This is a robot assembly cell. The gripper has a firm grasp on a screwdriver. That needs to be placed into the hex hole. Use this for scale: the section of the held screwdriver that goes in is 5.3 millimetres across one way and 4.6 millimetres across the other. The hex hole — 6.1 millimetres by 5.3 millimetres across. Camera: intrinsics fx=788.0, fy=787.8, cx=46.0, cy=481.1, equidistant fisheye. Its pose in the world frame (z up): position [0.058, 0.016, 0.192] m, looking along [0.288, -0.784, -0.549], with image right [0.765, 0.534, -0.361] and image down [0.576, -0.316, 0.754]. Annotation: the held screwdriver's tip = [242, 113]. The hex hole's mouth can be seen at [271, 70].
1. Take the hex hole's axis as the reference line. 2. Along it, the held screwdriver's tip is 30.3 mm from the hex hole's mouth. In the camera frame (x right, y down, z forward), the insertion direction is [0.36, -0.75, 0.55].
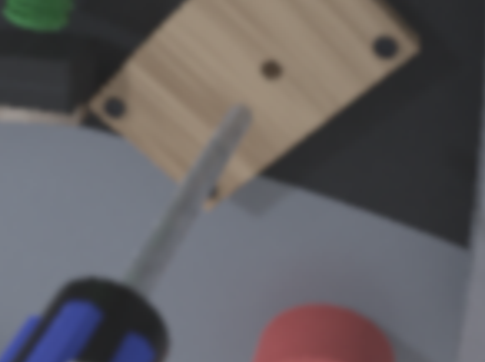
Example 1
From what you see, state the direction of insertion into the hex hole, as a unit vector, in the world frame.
[0.00, 0.00, -1.00]
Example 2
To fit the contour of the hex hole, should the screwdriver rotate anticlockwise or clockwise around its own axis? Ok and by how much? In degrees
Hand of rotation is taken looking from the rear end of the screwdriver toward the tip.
Unclear from this view: probably between 12° clockwise and 28° anticlockwise. I'd look again from closer, or from another side.
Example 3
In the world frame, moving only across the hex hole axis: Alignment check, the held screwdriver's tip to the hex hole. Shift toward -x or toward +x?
+x
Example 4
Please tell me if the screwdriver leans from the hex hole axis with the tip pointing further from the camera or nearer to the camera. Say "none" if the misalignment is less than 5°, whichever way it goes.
none
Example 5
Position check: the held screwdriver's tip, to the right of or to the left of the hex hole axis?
left
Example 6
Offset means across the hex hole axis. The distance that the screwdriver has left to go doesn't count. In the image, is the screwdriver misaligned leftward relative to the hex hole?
Yes
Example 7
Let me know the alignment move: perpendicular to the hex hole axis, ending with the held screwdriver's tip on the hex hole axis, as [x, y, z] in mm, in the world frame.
[2.5, 0.2, 0.0]
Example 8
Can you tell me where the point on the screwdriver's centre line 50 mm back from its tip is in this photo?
[166, 235]
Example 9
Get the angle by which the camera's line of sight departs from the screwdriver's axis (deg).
27°
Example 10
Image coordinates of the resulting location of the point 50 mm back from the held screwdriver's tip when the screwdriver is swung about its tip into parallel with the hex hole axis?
[186, 241]
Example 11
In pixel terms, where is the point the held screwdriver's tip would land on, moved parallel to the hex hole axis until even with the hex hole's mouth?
[263, 63]
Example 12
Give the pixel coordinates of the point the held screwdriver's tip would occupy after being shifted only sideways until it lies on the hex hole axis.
[251, 121]
